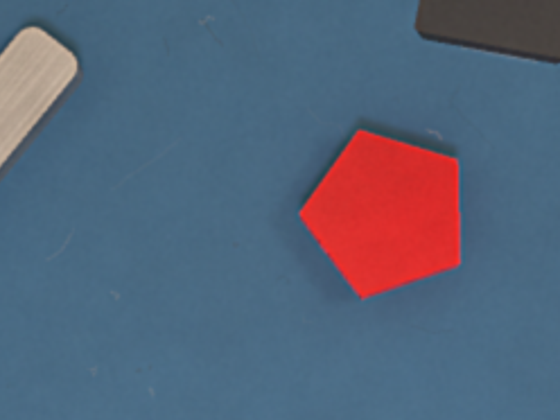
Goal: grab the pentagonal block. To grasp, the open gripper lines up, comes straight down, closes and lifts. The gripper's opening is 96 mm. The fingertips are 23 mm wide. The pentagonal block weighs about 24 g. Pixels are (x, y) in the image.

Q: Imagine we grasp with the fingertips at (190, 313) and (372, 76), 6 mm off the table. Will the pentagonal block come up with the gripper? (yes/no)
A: no
